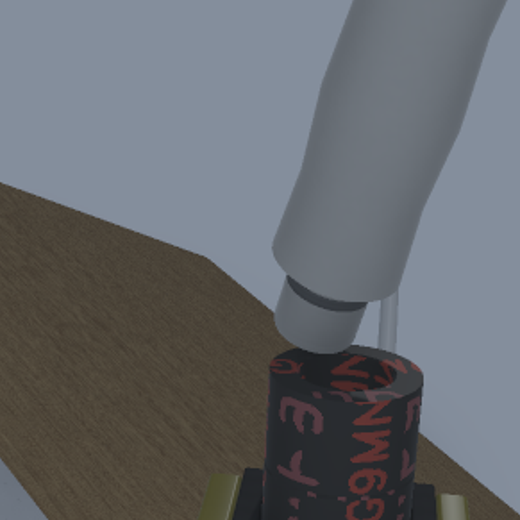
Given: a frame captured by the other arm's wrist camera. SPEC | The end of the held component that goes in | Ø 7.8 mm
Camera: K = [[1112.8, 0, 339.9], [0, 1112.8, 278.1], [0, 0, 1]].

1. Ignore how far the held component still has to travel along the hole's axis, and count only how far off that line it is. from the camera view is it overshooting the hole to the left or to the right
to the left
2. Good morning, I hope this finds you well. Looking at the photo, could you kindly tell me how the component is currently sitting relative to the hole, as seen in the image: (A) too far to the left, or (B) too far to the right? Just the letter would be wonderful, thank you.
A
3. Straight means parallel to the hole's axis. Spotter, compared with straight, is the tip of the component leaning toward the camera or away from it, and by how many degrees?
Away from the camera, 16.0°
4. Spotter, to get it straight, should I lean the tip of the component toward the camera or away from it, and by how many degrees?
Toward the camera, 16.0°
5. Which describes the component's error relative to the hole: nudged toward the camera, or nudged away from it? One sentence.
It's nudged away from the camera.
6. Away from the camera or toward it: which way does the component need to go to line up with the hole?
toward
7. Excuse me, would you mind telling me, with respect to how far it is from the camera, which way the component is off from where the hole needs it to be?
Too far from the camera
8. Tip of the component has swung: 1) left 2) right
1
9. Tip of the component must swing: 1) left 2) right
2
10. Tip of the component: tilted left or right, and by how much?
Left by 13.0°
